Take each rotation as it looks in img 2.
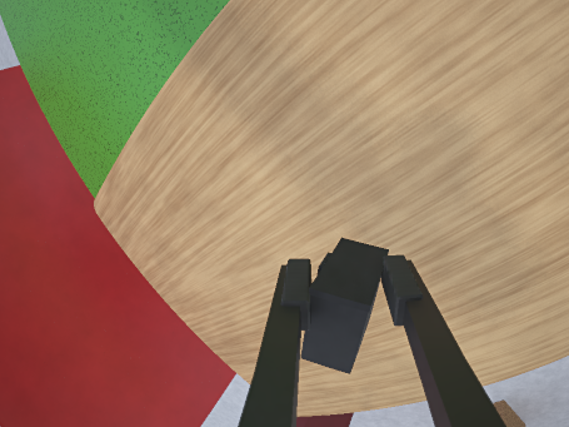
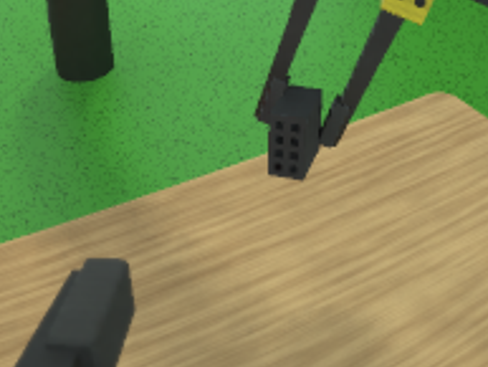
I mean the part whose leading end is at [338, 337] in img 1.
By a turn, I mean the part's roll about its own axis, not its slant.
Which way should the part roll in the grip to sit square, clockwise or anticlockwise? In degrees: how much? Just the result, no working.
clockwise, 19 degrees

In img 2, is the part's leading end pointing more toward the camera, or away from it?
toward
